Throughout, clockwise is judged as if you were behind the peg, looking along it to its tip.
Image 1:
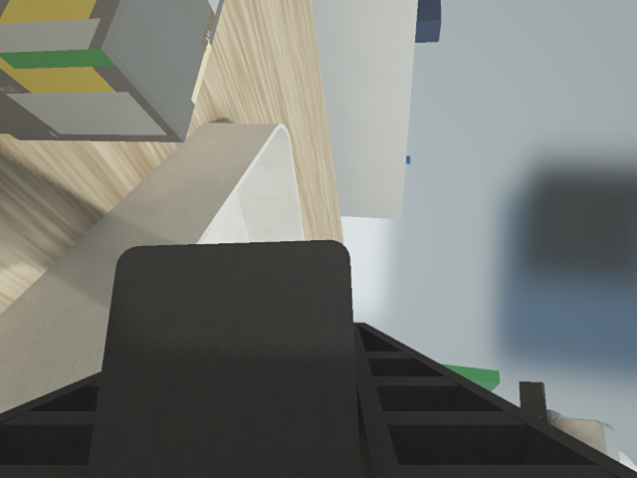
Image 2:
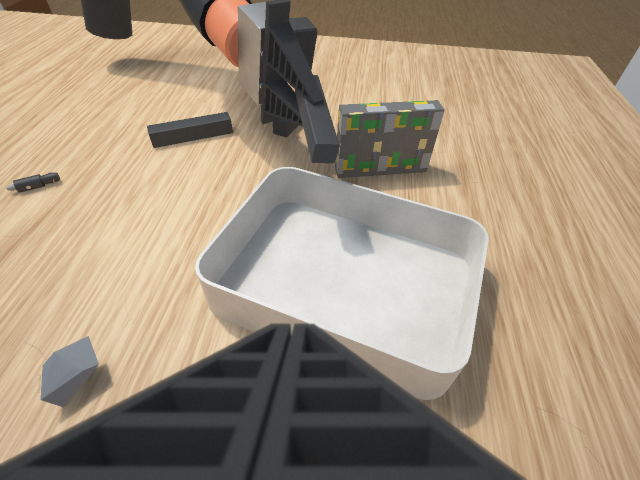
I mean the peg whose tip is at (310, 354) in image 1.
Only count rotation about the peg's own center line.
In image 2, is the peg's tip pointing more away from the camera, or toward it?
toward
